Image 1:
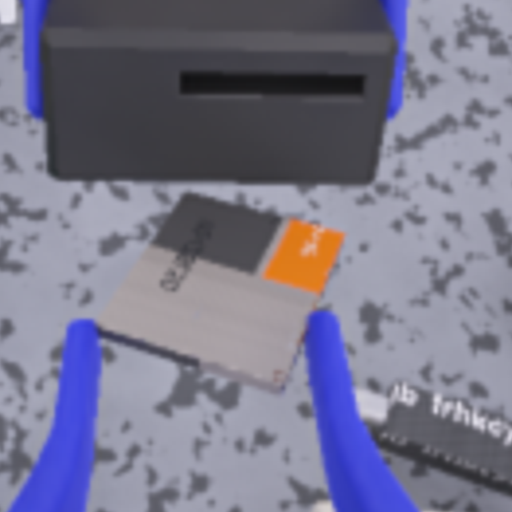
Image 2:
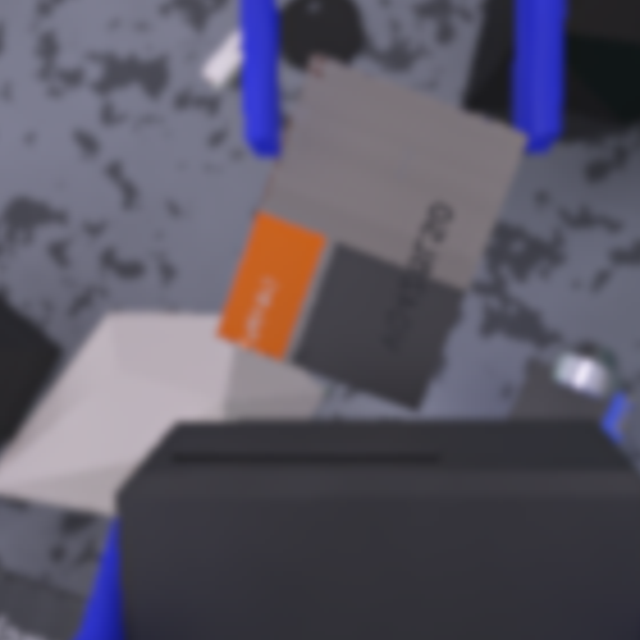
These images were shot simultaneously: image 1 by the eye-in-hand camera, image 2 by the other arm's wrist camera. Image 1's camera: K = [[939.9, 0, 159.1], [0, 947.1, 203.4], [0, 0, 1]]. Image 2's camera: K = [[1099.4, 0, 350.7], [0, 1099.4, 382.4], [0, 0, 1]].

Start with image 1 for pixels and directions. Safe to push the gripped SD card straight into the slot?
No. Tilt the gripped SD card's rear end 21° to the right and 5° away from the viewer, pivoting on its leading end. Roll it 2° anticlockwise, as seen from its rear end. Shift the gripped SD card 3.9 mm to the right and 18.3 mm toward the viewer. Then guide it straight in.

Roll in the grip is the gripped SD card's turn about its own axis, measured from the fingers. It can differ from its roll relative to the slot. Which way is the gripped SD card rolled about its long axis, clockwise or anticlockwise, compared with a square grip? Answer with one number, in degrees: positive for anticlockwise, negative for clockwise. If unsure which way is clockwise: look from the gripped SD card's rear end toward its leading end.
-6
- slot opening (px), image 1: (271, 85)
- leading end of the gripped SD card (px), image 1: (263, 216)
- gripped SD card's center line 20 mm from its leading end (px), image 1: (218, 299)
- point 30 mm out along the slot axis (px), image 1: (294, 214)
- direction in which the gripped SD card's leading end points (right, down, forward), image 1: [0.38, -0.52, 0.77]
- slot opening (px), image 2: (304, 456)
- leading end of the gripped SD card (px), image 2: (317, 373)
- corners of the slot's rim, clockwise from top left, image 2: (176, 452), (437, 451), (438, 460), (169, 461)
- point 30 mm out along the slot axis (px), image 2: (297, 133)
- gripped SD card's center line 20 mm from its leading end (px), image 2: (381, 202)
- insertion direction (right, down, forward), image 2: [0.01, 0.98, 0.20]
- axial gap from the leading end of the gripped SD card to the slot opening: 4.4 mm
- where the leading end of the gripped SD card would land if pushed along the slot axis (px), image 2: (318, 412)
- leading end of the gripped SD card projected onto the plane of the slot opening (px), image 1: (261, 198)
